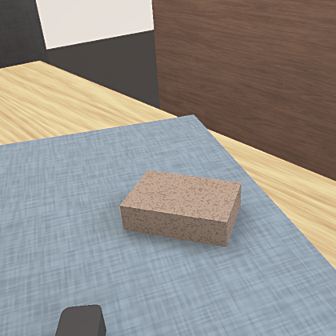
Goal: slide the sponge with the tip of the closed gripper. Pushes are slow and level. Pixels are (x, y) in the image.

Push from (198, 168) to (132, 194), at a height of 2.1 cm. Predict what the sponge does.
It slides, and turns counterclockwise by about 35° (seen from above).
